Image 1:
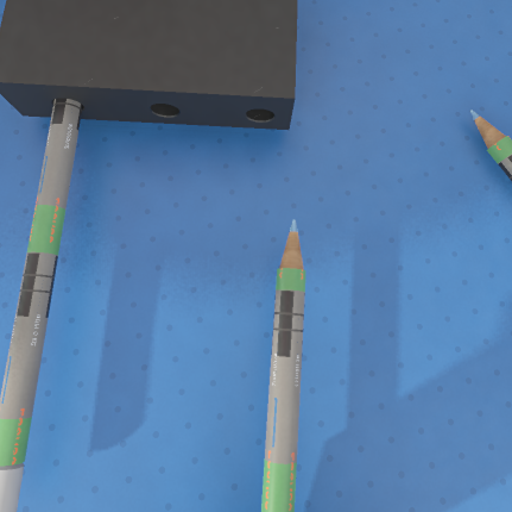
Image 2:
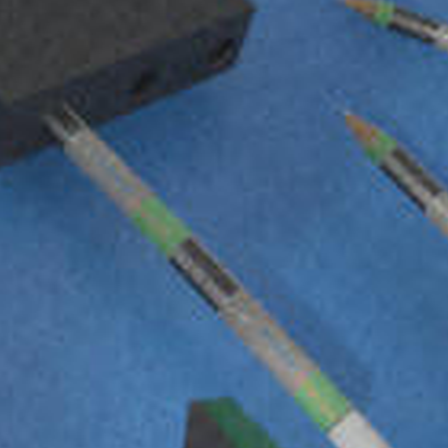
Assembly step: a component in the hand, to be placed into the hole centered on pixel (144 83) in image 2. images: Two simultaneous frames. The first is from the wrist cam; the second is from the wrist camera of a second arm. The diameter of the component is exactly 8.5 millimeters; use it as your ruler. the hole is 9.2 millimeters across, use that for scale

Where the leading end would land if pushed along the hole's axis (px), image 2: (250, 31)
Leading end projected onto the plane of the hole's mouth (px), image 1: (297, 113)
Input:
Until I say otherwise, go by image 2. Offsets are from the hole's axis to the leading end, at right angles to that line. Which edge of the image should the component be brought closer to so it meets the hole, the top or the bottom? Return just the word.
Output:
bottom
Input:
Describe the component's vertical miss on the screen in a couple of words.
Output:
Too far up
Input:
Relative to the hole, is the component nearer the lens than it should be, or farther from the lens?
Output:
Farther
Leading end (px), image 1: (294, 220)
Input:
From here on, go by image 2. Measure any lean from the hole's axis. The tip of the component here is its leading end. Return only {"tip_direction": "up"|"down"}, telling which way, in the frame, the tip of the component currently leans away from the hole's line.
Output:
{"tip_direction": "up"}
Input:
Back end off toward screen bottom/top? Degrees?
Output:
Toward screen bottom, 2°
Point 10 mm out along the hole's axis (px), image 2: (168, 106)
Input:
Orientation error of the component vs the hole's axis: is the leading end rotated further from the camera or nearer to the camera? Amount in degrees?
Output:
1 deg further
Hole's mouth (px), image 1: (164, 110)
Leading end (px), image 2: (337, 107)
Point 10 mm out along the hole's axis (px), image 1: (161, 139)
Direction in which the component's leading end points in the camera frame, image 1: [0.07, -0.96, 0.27]
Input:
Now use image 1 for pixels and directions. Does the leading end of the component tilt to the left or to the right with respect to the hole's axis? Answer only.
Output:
Right
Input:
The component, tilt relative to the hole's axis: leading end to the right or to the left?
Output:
Right
